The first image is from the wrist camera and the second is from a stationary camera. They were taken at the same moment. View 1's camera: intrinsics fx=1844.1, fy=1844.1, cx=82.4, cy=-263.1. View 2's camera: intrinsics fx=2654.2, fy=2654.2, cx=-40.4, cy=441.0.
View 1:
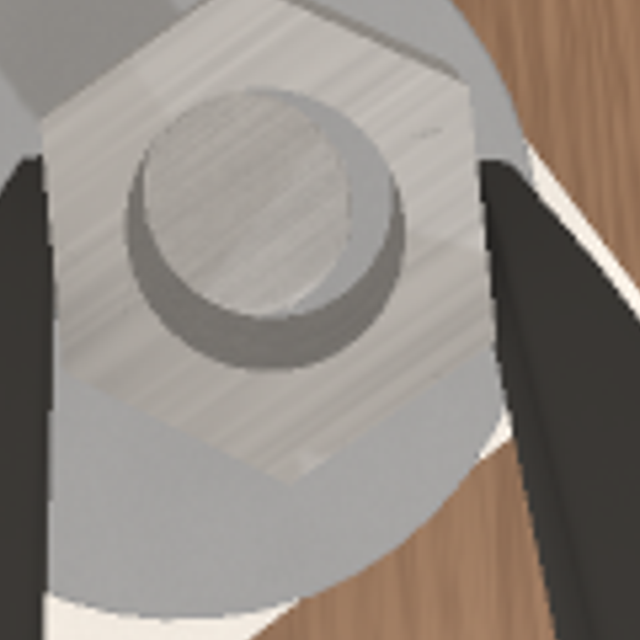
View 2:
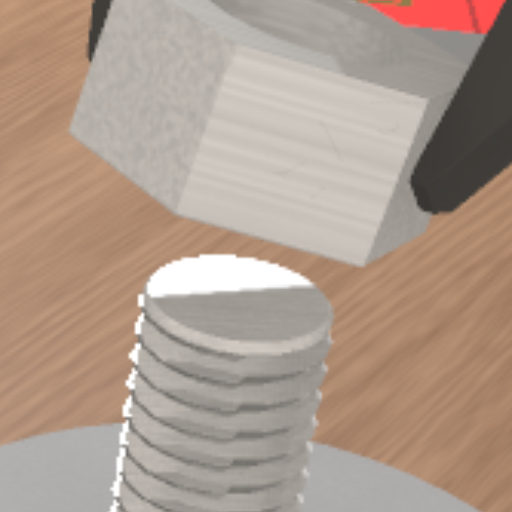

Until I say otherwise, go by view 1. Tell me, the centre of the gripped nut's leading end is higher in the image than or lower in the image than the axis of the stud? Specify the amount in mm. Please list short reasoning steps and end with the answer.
Leading end at [267, 190], stud at [245, 201]
Gap along the axis ≈ 12.3 mm
Pushed straight on, it lands at [254, 198]
Its miss has a component of 3.4 px toward the top of the picture
Scale that way ≈ 11.47 px/mm
Offset = 3.4 / 11.47 = 0.3 mm
Answer: higher, 0.3 mm

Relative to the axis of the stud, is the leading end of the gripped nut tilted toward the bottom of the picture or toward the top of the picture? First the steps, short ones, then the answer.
Leading end at [267, 190]
10 mm back along its center line: [265, 212]
If it were straight, that would be at [278, 183]
The difference has a component of 28.4 px toward the bottom of the picture
At about 13.17 px/mm, that's 28.4 / 13.17 = 2.2 mm
Its tail end leans asin(2.2 / 10) = 13° that way, so its leading end points toward the top of the picture
Answer: up

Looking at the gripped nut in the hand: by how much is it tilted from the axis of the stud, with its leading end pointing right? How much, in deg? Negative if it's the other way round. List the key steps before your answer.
Leading end at [267, 190]
10 mm back along its center line: [265, 212]
If it were straight, that would be at [278, 183]
The difference has a component of 13.5 px left
At about 12.8 px/mm, that's 13.5 / 12.8 = 1.1 mm
Its tail end leans asin(1.1 / 10) = 6° that way, so its leading end points right
Answer: 6
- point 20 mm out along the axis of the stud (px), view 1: [265, 189]
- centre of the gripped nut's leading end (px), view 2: [247, 185]
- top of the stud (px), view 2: [238, 297]
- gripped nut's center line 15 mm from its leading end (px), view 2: [299, 42]
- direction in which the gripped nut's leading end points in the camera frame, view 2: [-0.29, 0.87, 0.39]
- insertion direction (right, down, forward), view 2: [-0.09, 0.85, 0.52]
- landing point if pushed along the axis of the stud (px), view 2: [230, 296]
